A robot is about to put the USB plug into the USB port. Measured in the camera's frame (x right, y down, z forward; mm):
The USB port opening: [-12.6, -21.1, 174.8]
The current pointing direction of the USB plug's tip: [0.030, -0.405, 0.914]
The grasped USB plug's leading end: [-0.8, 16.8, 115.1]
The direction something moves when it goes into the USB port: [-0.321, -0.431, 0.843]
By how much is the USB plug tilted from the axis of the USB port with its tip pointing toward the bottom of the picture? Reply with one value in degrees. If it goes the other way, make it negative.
3

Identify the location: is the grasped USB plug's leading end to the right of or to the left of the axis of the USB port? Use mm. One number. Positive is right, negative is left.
-11.5

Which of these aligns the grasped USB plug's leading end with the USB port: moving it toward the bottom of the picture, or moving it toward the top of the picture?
Up

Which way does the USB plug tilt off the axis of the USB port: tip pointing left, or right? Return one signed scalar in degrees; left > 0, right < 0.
-20
